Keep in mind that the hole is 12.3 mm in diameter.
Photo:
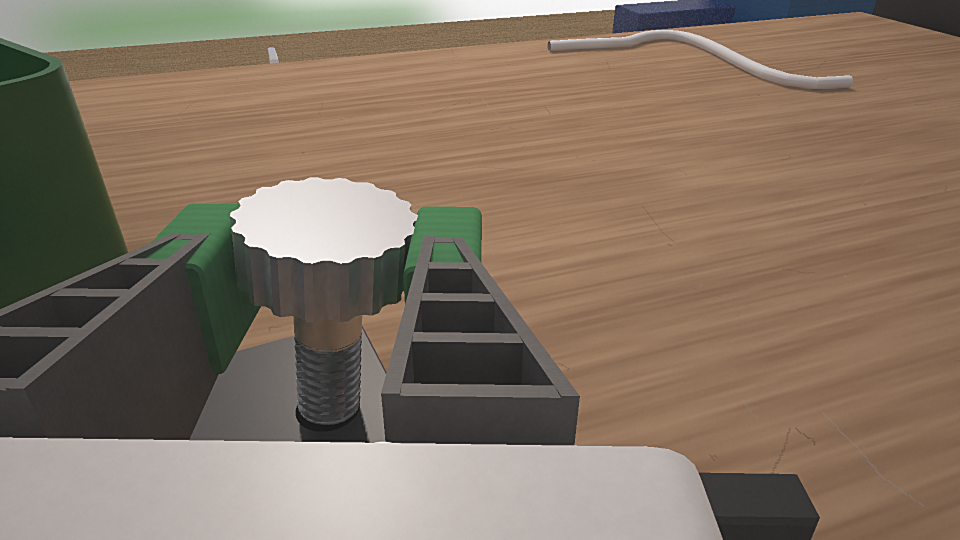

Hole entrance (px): (328, 407)
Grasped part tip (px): (329, 403)
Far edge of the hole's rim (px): (324, 386)
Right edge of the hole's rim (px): (359, 400)
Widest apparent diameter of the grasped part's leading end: 62 px
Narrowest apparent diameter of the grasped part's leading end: 42 px
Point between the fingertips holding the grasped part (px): (338, 256)
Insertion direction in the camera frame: [0.00, 0.83, 0.55]
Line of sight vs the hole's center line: 46 degrees
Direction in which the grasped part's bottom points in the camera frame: [-0.12, 0.84, 0.52]
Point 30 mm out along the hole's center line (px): (305, 279)
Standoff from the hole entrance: 0.18 cm
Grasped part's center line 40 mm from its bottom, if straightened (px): (297, 219)
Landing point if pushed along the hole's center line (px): (330, 410)

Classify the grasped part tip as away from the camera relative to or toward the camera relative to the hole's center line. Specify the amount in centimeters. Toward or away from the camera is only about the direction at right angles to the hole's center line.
Toward, 0.09 cm

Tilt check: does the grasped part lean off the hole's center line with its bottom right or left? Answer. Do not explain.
Left

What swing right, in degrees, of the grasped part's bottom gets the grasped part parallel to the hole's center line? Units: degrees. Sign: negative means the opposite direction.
+7

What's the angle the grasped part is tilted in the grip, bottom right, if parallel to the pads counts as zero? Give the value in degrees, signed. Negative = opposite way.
-6
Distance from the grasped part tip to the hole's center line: 0.09 cm
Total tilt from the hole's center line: 7 degrees
